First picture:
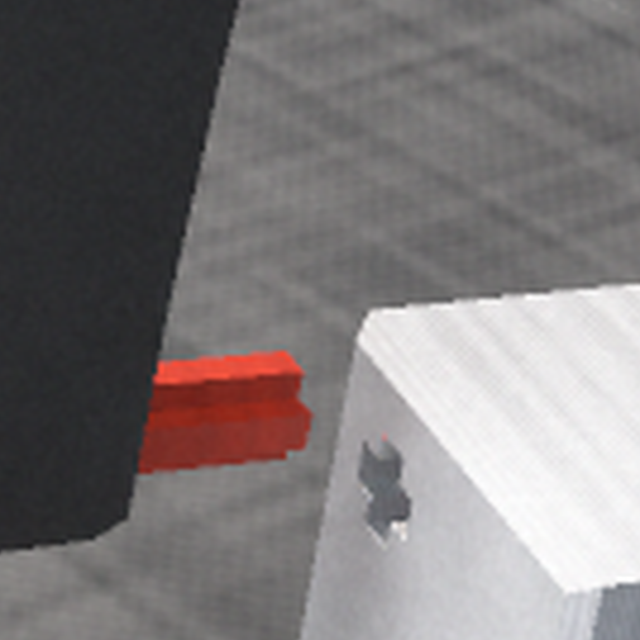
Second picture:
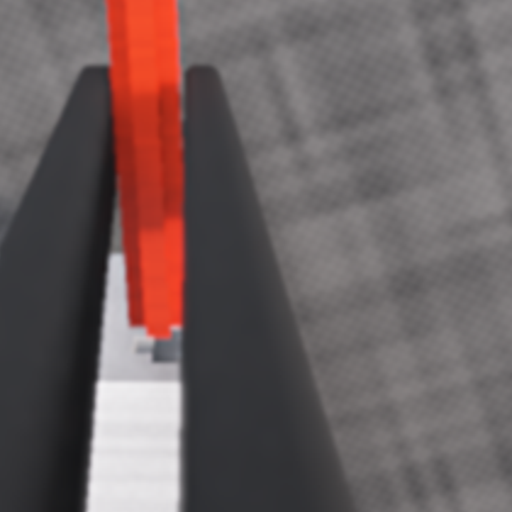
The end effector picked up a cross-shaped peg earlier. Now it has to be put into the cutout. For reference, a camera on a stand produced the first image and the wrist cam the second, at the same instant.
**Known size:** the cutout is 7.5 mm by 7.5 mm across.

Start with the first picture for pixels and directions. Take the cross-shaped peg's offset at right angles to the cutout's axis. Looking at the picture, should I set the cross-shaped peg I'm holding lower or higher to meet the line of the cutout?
lower
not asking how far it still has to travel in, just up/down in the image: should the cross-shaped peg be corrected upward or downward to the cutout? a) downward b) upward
a
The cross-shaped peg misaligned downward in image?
No
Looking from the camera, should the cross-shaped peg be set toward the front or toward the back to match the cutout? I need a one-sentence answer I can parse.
It should be set toward the back.
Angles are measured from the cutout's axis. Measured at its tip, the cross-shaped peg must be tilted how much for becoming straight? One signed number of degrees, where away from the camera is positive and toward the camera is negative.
-3°
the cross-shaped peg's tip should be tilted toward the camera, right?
yes
